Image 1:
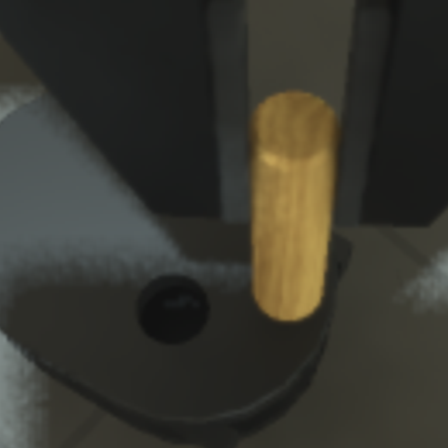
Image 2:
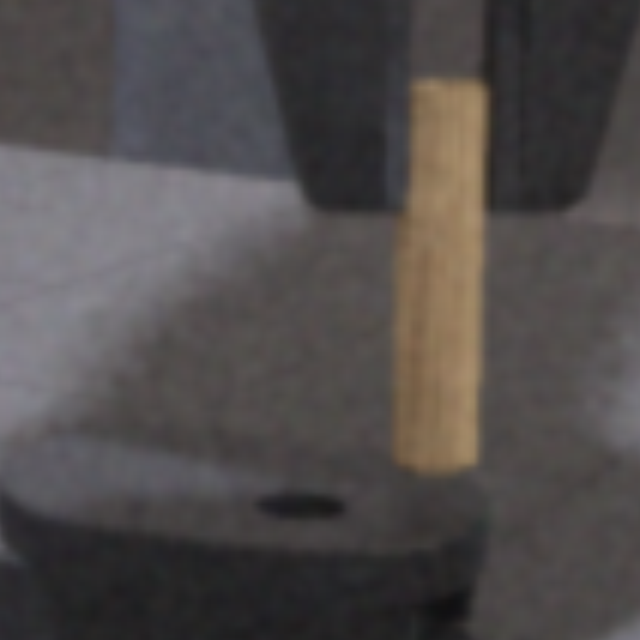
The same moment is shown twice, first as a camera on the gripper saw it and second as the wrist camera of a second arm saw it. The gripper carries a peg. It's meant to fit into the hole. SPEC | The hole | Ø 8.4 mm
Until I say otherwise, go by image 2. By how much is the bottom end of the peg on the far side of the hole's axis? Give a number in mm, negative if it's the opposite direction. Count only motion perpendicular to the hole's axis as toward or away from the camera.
5.4

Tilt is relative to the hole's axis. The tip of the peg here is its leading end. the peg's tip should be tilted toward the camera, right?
no

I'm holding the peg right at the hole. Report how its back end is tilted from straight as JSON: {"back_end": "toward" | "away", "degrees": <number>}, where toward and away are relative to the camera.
{"back_end": "away", "degrees": 7.4}
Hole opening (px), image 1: [172, 308]
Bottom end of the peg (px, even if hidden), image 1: [287, 290]
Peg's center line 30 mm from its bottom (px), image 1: [293, 155]
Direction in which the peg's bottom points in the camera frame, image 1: [-0.03, 0.34, 0.94]
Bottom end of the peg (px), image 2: [434, 467]
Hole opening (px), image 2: [300, 506]
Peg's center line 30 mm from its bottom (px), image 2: [441, 136]
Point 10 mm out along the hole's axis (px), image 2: [305, 399]
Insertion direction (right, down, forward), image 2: [-0.04, 0.93, 0.36]
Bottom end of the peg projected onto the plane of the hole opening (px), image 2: [432, 495]
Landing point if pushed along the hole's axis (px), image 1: [287, 297]
